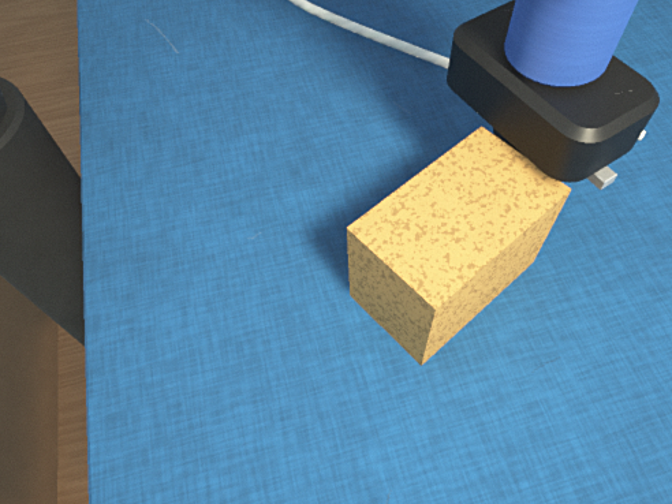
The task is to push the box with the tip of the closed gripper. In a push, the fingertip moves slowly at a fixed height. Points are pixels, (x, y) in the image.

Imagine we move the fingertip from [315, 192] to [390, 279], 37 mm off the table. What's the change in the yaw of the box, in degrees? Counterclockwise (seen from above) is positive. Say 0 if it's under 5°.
33
